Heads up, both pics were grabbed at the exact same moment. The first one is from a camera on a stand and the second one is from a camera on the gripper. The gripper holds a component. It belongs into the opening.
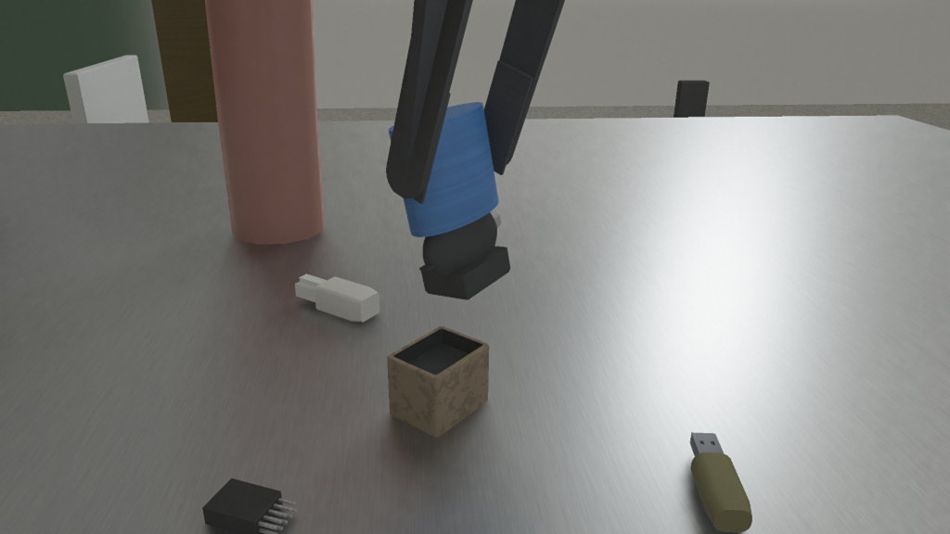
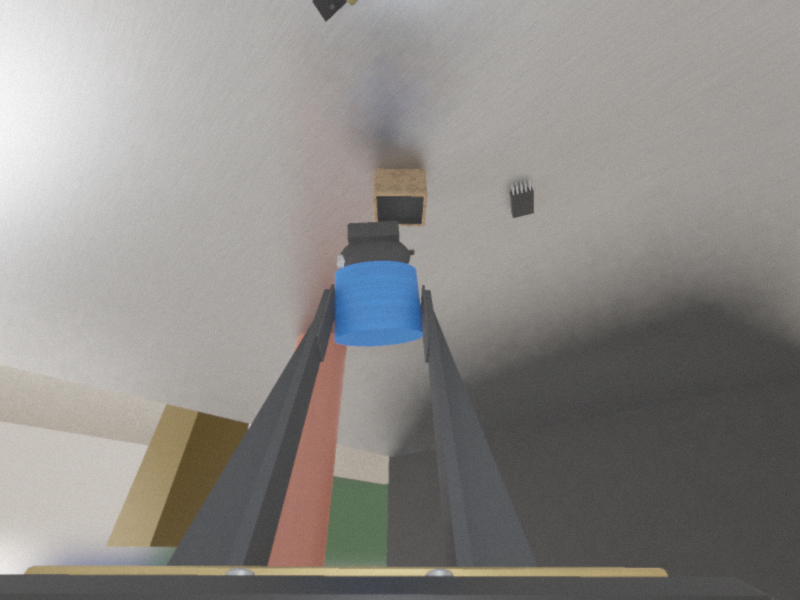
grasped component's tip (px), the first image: (469, 282)
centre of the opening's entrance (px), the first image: (438, 350)
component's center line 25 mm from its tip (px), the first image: (456, 217)
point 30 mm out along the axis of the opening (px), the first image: (438, 274)
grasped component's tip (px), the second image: (373, 233)
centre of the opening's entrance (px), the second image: (399, 210)
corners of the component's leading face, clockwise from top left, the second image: (348, 223), (396, 220), (396, 242), (352, 245)
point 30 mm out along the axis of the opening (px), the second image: (399, 246)
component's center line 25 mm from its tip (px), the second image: (375, 272)
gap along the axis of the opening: 23 mm
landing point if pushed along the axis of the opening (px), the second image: (375, 206)
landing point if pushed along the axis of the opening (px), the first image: (468, 337)
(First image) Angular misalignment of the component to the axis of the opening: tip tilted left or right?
right
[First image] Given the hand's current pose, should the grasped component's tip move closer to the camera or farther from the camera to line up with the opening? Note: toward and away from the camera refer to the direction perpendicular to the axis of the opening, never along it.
closer
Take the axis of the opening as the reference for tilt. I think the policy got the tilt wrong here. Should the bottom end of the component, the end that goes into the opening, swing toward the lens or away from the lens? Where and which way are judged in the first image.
away
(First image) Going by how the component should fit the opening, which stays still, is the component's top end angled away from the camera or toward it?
The top end is angled 2 degrees away from the camera.
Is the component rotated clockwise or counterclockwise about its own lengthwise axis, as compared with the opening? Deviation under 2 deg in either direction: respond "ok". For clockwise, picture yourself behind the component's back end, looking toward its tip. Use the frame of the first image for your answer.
ok
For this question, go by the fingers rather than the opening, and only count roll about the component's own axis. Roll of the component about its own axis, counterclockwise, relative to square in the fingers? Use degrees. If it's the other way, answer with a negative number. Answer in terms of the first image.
0
